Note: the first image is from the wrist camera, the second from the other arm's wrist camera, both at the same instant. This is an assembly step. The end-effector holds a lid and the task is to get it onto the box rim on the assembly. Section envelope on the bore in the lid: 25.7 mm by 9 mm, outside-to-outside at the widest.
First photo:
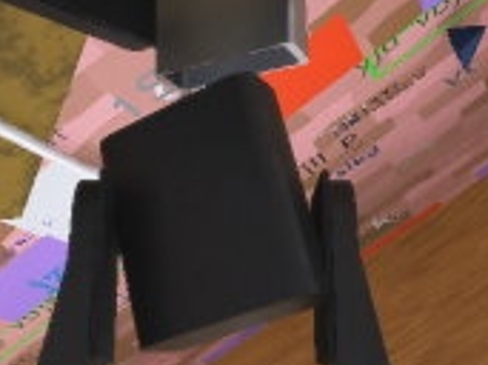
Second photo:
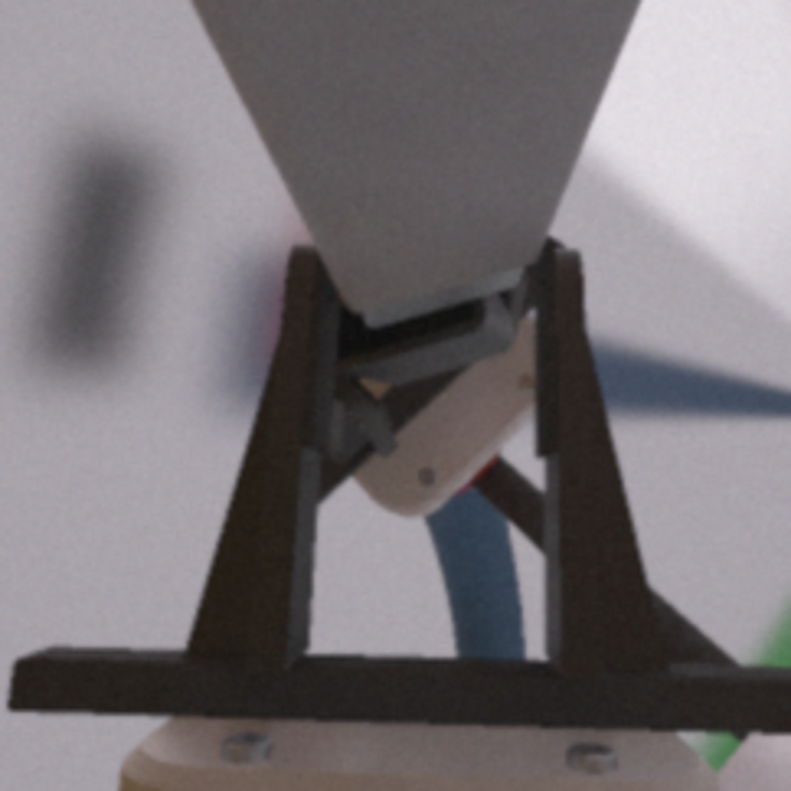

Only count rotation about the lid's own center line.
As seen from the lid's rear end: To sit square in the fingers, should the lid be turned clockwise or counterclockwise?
Clockwise

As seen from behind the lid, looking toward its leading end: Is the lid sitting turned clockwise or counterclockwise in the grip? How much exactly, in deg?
Counterclockwise, 28.5°

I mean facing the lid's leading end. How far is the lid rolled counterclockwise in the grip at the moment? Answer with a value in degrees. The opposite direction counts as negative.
-28.5

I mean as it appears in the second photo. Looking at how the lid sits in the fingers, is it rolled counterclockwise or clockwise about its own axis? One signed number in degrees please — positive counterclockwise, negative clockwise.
-28.5
